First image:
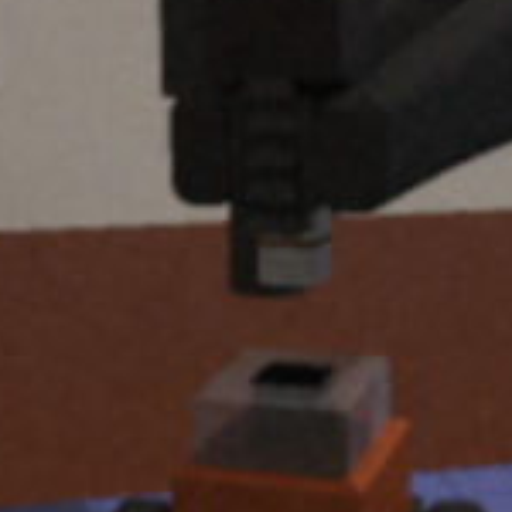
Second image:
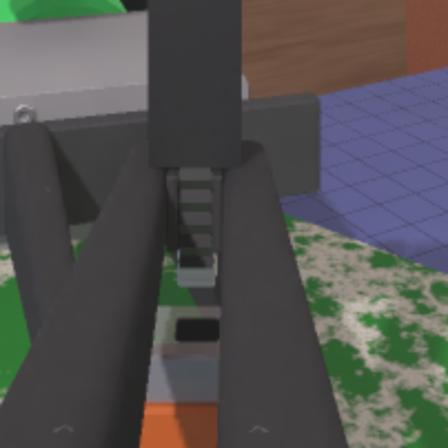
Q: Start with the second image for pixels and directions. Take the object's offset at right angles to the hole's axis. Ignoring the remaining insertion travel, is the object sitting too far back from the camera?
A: No.
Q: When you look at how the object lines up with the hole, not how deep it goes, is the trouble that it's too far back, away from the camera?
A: No
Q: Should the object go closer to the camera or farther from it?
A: Farther
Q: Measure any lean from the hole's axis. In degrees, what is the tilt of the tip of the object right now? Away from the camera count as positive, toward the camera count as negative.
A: +4°
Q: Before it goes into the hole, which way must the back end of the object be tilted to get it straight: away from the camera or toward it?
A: The back end must be tilted 4° away from the camera.
